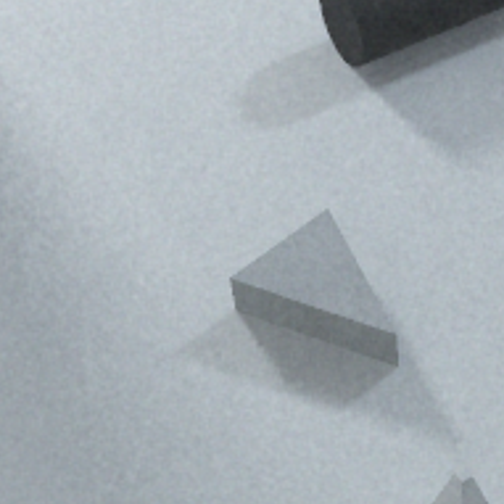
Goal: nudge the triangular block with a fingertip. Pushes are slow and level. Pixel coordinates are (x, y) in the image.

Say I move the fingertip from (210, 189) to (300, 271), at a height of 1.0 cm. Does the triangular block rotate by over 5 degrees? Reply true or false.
false
